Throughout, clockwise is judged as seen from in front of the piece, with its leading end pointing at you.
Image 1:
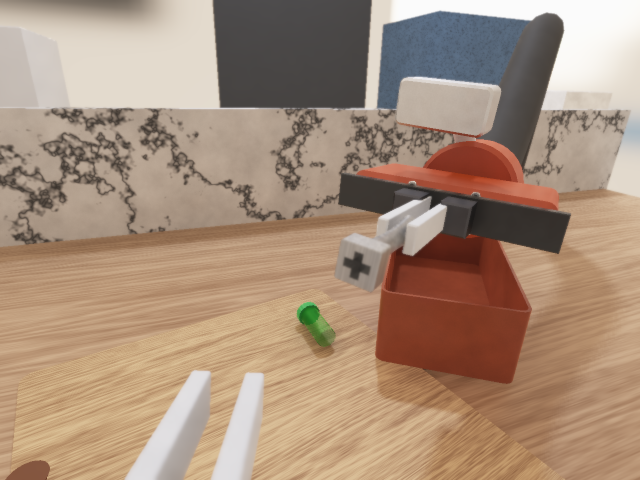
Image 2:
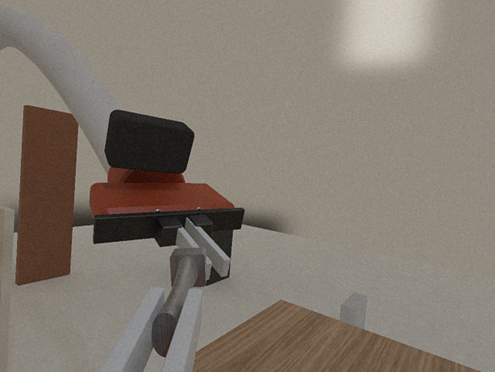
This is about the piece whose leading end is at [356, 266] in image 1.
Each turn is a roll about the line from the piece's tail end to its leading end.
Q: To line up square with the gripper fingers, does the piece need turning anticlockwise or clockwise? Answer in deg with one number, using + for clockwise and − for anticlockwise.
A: -5

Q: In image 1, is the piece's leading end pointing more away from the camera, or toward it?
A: toward
